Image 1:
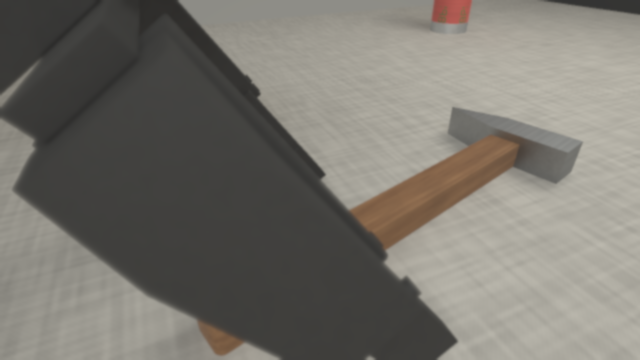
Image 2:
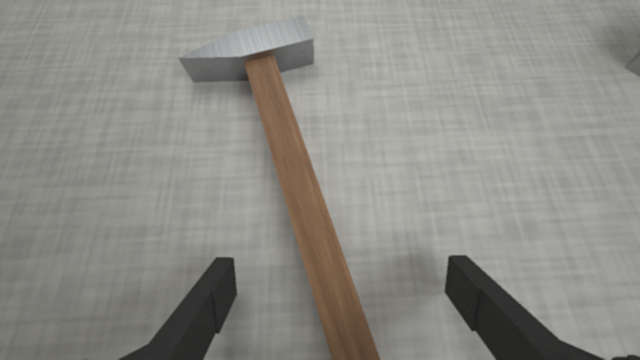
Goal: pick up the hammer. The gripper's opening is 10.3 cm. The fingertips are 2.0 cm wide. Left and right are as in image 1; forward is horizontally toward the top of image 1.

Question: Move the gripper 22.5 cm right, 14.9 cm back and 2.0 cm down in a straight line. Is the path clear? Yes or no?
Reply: No
